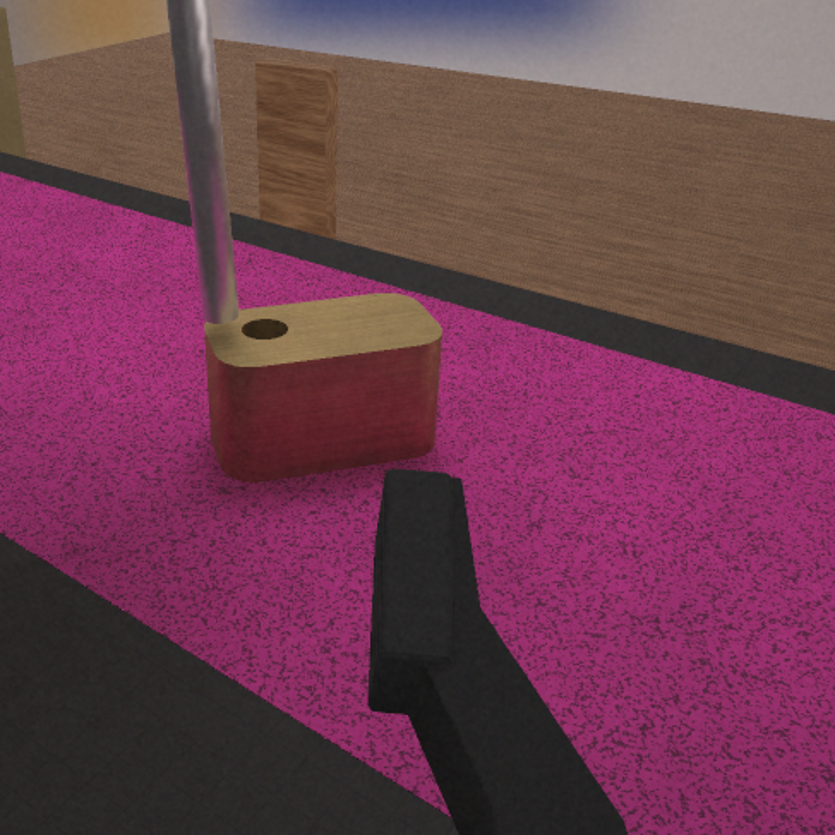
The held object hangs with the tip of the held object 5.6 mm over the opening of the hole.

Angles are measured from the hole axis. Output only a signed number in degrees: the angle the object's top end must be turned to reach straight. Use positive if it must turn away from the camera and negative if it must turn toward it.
3

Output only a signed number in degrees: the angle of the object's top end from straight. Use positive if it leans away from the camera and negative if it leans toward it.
-3

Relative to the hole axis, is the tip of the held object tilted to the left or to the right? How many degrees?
Right, 3°

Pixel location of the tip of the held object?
(221, 315)

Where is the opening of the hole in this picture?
(264, 329)

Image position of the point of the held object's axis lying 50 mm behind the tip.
(205, 167)

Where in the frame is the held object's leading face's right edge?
(239, 313)

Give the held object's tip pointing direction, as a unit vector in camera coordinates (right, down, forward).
[0.07, 0.85, 0.51]

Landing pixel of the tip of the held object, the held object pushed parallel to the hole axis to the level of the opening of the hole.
(221, 330)
